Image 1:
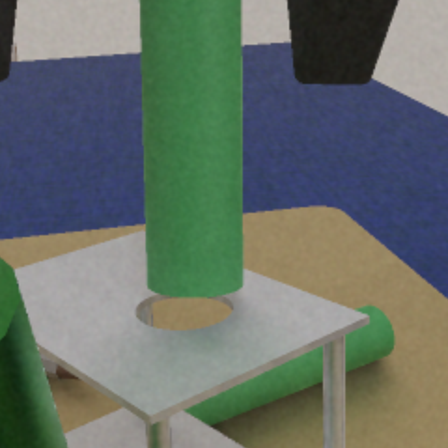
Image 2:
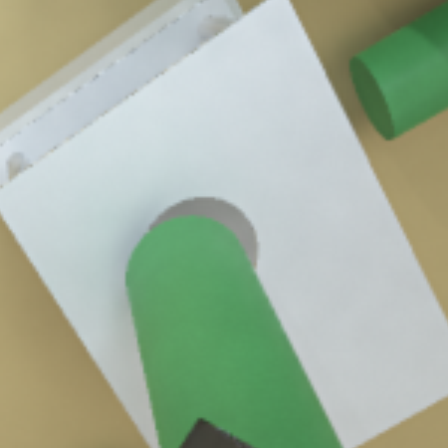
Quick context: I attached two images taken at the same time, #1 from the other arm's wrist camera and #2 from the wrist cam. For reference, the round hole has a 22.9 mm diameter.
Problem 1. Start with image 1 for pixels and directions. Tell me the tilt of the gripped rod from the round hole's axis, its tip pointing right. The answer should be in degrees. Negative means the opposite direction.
-2
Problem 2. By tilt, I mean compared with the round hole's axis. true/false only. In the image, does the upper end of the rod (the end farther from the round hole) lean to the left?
false
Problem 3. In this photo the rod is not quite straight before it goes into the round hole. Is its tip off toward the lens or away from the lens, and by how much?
Toward the lens, 7°
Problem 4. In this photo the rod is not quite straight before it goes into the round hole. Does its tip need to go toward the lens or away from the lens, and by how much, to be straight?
Away from the lens, 7°
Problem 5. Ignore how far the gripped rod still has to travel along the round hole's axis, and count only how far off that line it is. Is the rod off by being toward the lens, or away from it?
Away from the lens, 2.2 mm.
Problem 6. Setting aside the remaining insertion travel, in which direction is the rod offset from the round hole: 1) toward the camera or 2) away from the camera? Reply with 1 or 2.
2
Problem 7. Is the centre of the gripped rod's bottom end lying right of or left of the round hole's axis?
Right
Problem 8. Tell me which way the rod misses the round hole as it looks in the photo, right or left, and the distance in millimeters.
Right, 2.9 millimeters
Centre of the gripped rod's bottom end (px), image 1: [195, 284]
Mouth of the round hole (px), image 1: [183, 308]
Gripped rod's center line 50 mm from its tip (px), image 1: [191, 67]
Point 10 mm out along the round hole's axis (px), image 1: [181, 268]
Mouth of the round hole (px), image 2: [197, 258]
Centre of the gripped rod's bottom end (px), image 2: [185, 275]
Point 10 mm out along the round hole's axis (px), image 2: [208, 270]
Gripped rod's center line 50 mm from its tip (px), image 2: [224, 387]
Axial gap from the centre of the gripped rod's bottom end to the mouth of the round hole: 5.1 mm
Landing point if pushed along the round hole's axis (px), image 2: [180, 269]
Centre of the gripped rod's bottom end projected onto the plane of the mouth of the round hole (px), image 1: [196, 304]
